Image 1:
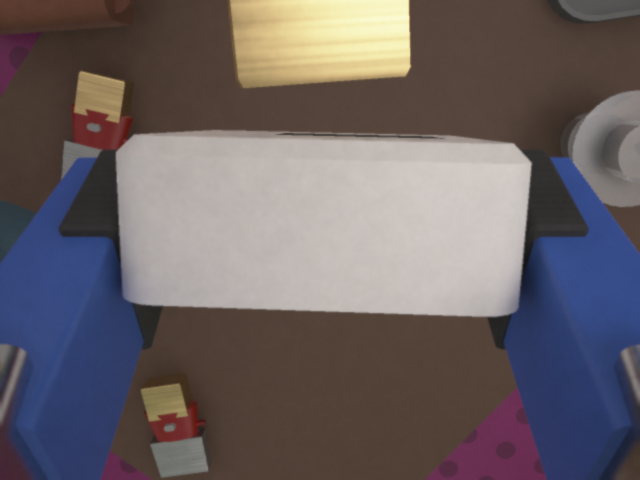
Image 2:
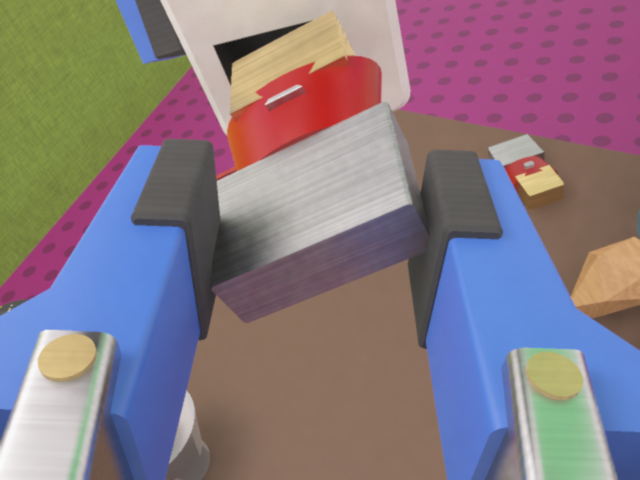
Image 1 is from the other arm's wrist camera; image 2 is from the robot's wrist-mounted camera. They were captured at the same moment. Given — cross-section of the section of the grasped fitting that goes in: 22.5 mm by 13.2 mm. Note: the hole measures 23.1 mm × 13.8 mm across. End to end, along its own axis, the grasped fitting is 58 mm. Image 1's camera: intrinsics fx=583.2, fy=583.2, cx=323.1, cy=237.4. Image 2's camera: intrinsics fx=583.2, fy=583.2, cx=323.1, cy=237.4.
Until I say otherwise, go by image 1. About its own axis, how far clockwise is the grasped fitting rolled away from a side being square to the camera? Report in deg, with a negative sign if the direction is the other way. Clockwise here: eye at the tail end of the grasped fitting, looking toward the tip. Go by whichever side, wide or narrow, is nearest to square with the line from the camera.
-9
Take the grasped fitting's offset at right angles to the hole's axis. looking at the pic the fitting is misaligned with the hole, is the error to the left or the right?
to the left
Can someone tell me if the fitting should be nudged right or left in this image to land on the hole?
It should be nudged right.
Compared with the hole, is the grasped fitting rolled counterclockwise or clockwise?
Counterclockwise
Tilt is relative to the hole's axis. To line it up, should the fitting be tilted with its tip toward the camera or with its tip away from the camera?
Tilt it 4° with its tip toward the camera.
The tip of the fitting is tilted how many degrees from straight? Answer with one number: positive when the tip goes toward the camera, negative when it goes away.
-4°
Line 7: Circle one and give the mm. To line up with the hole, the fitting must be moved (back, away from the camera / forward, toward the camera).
Back, away from the camera, 2.5 mm
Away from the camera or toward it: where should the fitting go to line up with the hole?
Away from it
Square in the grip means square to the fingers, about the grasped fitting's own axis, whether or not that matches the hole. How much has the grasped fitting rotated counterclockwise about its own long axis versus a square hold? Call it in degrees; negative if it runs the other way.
29
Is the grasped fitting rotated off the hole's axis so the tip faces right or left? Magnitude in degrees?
Right, 5 degrees
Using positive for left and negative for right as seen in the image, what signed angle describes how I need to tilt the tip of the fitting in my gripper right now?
5°
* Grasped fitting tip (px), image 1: (318, 82)
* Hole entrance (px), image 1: (358, 135)
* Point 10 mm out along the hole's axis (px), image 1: (361, 64)
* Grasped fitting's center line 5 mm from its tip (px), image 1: (316, 44)
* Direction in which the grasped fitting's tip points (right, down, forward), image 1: [0.07, 0.96, 0.26]
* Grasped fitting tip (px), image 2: (297, 62)
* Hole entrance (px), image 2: (274, 60)
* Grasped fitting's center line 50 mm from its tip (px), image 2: (316, 226)
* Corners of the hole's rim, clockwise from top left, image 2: (212, 45), (318, 18), (333, 75), (236, 98)
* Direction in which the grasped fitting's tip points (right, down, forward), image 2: [-0.09, -0.68, 0.73]
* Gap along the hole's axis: 7.3 mm
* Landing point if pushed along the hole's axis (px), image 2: (297, 44)
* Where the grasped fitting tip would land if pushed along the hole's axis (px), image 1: (317, 135)
